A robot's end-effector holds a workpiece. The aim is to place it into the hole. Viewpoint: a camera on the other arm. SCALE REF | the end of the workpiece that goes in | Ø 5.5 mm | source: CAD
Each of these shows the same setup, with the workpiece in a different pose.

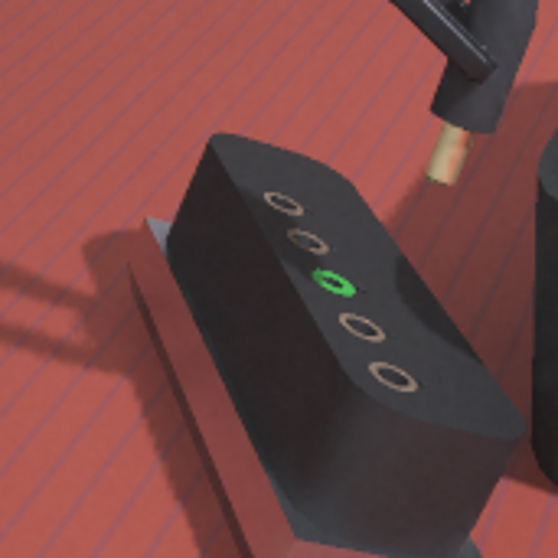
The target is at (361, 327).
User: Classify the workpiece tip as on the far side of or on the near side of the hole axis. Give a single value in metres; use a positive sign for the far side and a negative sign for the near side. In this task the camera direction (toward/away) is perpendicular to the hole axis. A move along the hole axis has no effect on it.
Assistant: -0.0031
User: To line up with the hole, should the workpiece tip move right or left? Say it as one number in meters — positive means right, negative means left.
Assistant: -0.0008
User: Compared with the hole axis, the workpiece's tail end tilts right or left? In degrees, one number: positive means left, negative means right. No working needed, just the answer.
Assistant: 5
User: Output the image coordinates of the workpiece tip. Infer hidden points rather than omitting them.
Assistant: (438, 181)
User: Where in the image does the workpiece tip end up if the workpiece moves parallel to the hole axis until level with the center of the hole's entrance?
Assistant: (363, 335)

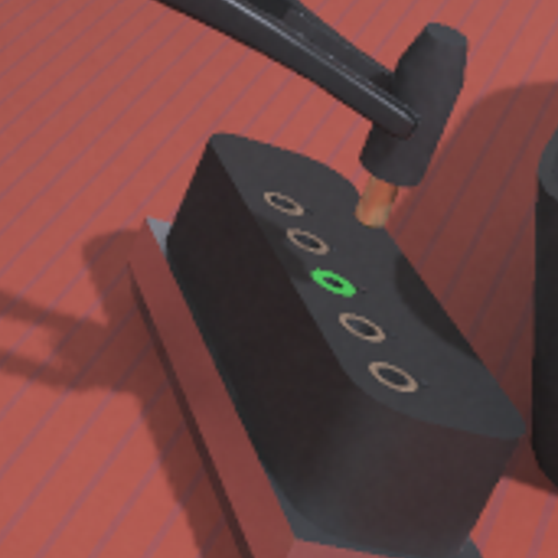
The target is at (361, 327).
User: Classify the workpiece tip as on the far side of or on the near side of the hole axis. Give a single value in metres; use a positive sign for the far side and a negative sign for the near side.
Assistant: 0.0008
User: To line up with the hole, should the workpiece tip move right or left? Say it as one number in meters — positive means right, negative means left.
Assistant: 0.0068
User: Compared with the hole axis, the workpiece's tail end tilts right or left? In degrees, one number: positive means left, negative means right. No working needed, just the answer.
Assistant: 2
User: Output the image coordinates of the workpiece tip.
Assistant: (368, 221)
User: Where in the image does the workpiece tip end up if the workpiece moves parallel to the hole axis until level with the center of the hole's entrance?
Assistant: (326, 308)
